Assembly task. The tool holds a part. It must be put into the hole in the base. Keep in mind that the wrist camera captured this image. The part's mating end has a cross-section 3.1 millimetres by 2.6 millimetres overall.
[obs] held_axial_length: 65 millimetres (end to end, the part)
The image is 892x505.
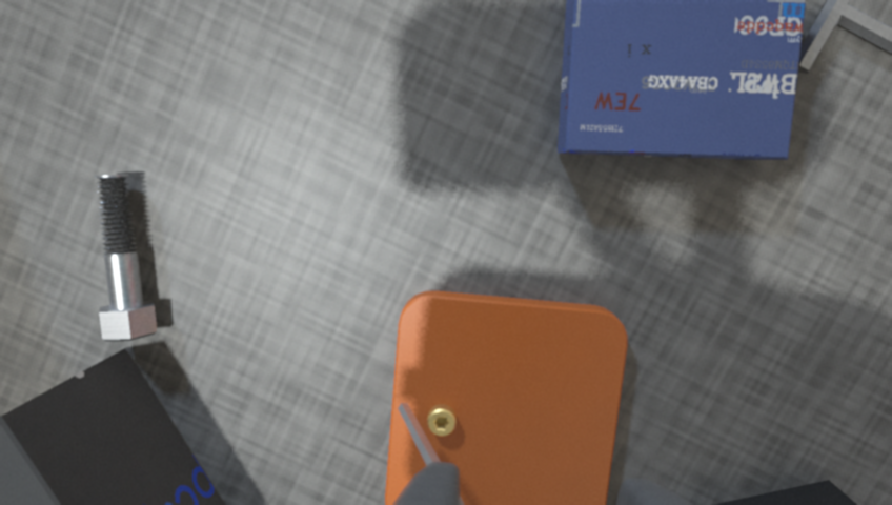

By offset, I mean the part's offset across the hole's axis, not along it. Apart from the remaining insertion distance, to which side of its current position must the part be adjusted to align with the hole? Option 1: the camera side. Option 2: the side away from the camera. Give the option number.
2

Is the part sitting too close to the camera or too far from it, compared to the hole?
Too close

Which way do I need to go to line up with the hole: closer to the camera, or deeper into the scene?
Deeper into the scene.

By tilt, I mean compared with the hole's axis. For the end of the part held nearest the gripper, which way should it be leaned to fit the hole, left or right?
left

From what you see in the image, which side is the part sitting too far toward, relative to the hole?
The left

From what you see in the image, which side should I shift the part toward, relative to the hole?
The right
